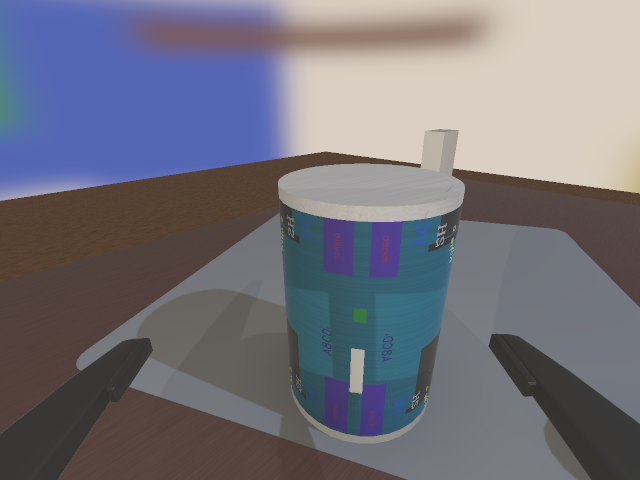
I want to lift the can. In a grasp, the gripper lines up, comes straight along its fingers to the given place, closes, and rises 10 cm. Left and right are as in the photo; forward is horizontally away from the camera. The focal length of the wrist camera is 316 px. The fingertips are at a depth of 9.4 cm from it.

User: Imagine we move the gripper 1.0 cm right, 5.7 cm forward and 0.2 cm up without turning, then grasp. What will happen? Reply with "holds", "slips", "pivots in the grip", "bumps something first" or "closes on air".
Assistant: holds

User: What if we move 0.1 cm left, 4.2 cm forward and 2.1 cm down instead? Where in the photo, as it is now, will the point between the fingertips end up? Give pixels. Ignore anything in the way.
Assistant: [318, 313]

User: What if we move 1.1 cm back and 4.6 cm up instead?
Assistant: [318, 201]

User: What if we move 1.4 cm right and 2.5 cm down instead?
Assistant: [363, 401]

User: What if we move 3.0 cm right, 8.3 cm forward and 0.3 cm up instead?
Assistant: [377, 227]

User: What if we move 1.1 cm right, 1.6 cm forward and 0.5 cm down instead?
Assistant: [351, 320]

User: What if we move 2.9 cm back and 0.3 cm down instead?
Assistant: [321, 446]

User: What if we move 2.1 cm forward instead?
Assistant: [320, 300]
